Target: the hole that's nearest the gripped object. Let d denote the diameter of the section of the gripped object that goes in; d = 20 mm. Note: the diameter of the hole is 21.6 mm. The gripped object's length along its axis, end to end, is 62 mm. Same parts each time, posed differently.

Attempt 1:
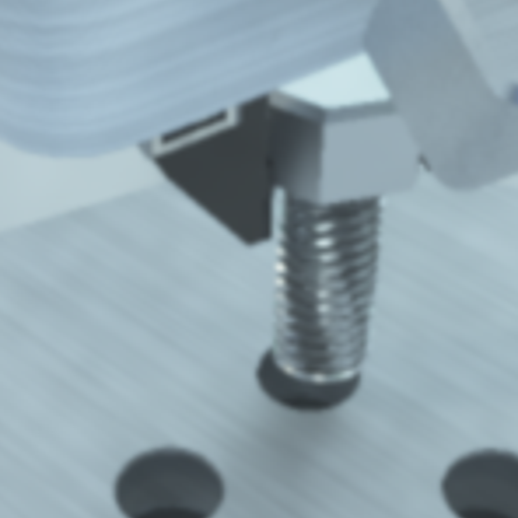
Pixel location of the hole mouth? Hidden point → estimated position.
(308, 373)
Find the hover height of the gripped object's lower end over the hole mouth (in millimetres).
6.4 mm

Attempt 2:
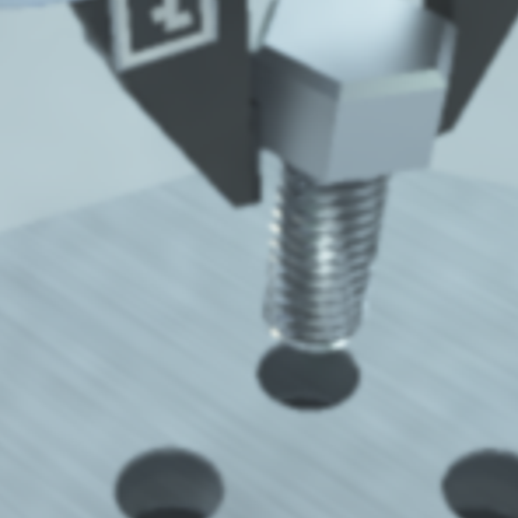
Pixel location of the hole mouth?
(308, 373)
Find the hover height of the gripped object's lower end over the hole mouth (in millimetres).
22.4 mm

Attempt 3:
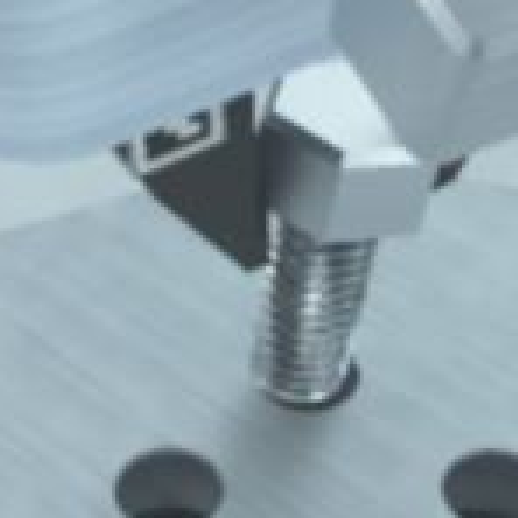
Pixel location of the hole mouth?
(308, 373)
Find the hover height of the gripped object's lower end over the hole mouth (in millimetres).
4.5 mm
